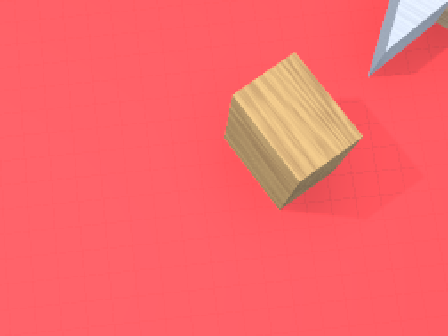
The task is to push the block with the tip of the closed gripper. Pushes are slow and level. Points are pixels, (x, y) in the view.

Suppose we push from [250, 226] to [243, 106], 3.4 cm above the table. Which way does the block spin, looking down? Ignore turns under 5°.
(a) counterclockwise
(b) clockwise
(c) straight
b
